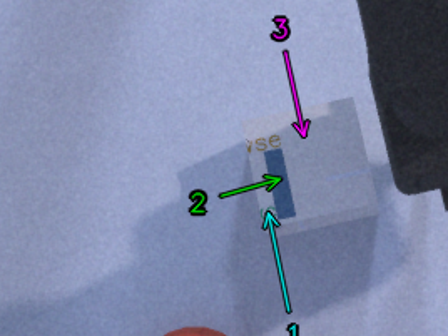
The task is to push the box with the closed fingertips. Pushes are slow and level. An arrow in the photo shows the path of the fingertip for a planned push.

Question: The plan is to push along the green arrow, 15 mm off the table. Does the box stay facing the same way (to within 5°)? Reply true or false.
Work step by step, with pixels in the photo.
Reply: The push goes from (221, 195) to (279, 179).
In the photo, it goes mostly right.
The center of mass is at (311, 168).
The push's line passes through the center of mass.
Pushing right, through the center of mass, slides it with almost no turn.
Answer: true
